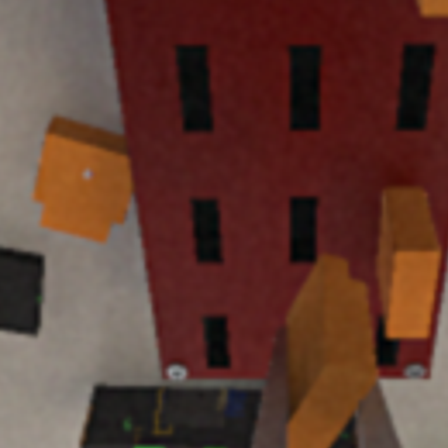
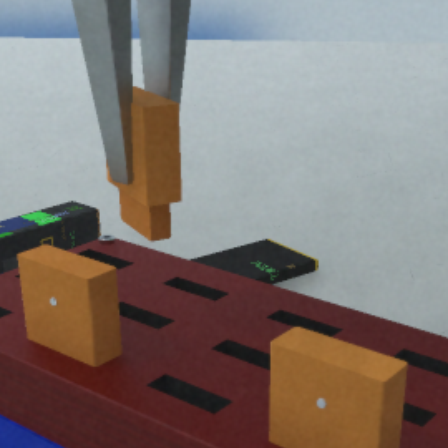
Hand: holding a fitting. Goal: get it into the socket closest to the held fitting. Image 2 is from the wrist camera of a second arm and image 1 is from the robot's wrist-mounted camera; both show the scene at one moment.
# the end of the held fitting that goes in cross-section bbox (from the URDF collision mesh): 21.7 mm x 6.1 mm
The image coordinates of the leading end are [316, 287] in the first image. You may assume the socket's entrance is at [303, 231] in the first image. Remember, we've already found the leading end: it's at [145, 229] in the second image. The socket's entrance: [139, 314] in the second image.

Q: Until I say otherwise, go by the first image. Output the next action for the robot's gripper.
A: Turn the fitting 22.4° anticlockwise, as seen from its tail end. Shift the fitting 2.7 mm to the left and 6.9 mm away from the viewer. Then push it straight in.
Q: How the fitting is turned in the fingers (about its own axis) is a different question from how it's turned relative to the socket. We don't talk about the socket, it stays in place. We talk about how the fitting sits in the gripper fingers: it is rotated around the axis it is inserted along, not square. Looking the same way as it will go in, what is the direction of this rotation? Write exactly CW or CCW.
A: CW
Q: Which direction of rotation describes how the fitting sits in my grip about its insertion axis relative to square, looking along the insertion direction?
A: Clockwise
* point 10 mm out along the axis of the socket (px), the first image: [304, 255]
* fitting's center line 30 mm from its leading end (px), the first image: [321, 387]
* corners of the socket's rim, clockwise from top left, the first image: [289, 197], [318, 197], [316, 263], [289, 263]
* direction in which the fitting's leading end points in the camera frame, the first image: [0.01, -0.60, 0.80]
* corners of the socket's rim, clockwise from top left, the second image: [103, 309], [121, 301], [175, 320], [158, 329]
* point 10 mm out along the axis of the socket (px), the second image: [137, 284]
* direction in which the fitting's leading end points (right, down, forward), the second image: [-0.01, 0.90, 0.44]
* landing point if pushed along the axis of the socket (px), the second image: [150, 323]
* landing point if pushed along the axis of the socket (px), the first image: [312, 211]
